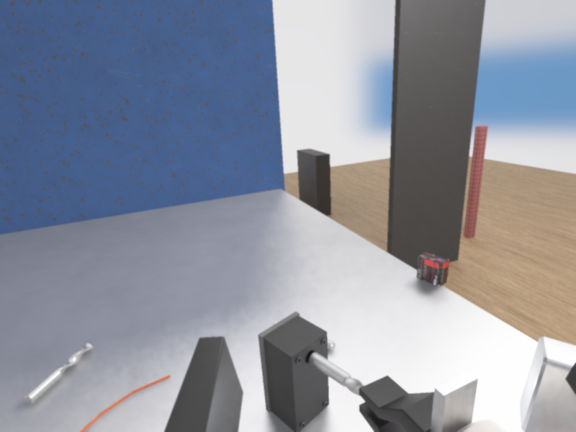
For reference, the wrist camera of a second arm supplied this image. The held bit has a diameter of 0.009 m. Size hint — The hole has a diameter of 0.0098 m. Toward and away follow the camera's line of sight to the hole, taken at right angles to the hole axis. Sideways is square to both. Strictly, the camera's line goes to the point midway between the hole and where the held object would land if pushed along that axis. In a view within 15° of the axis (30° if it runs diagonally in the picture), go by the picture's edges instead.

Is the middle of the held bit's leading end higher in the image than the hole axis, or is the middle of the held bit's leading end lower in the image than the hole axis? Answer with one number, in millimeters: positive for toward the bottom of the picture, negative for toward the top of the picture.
-0.6

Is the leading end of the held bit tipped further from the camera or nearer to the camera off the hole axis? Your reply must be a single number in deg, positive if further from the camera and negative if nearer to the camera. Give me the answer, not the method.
2
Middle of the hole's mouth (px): x=310, y=357
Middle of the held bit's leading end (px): x=312, y=357
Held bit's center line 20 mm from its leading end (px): x=333, y=371
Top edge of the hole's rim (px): x=313, y=351
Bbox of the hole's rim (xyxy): [305, 350, 315, 363]
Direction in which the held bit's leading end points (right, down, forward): [-0.66, -0.19, 0.72]
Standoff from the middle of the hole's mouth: 2.4 mm
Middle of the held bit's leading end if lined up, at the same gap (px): x=312, y=358
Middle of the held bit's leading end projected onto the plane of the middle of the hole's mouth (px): x=310, y=356
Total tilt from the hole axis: 2 degrees
